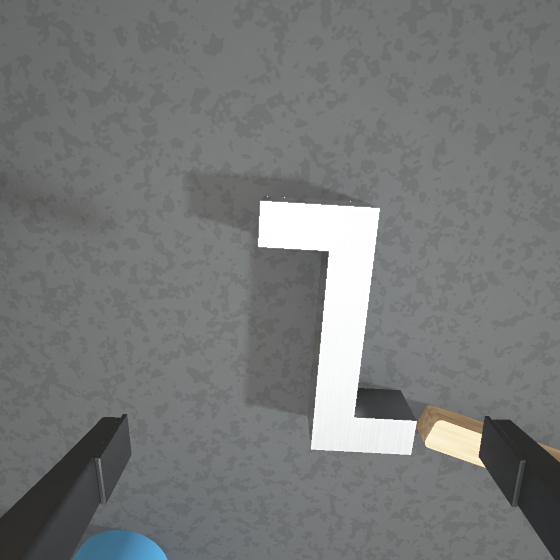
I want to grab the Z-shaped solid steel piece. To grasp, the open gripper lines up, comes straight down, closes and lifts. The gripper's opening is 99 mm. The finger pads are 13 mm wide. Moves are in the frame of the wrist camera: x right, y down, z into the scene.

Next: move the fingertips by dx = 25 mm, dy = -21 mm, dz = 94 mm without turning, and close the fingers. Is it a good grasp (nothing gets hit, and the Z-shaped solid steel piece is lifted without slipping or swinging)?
Yes

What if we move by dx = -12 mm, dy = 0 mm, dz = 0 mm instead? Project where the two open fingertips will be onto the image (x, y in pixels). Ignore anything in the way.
(87, 434) and (438, 436)

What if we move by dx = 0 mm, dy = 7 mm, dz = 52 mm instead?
(176, 403) and (418, 404)
